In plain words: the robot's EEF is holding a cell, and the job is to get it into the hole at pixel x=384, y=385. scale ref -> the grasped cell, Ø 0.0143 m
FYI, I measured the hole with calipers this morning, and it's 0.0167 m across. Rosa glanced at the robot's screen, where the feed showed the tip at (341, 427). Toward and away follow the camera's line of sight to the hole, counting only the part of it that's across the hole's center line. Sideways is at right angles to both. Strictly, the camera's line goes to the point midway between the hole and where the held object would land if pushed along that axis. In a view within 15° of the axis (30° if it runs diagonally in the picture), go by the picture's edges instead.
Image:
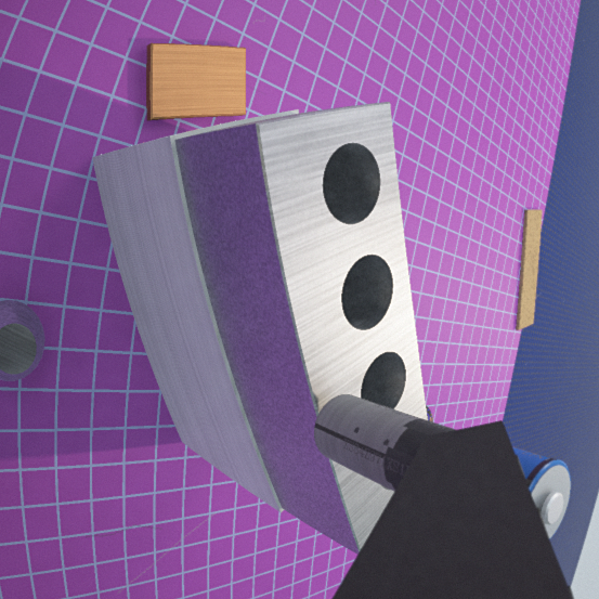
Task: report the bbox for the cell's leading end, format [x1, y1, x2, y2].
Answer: [312, 394, 367, 459]

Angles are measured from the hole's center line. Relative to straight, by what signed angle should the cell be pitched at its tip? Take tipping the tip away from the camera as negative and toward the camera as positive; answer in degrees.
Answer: +10°

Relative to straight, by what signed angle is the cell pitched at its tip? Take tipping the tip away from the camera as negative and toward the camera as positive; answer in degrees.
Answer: -10°

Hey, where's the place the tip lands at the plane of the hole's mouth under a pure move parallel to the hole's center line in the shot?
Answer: (328, 421)

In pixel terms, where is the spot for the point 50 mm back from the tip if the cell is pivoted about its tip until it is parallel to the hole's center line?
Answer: (566, 513)

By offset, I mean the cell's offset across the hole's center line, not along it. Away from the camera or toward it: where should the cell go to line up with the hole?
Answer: Away from it

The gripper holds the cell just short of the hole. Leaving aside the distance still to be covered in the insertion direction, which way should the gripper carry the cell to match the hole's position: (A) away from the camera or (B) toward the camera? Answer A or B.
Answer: A

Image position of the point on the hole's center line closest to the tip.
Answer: (397, 389)

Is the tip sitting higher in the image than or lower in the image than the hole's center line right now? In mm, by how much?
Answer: Lower, 12.1 mm

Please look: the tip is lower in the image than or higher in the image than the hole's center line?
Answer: Lower

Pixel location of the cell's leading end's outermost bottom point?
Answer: (330, 458)

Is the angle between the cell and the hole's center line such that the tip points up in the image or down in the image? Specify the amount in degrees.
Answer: Down, 1 degree

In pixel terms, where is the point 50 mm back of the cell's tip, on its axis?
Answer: (548, 506)

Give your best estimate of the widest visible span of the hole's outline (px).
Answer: 70 px

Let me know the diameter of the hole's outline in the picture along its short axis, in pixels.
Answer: 42 px

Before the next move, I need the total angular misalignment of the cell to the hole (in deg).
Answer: 10 degrees
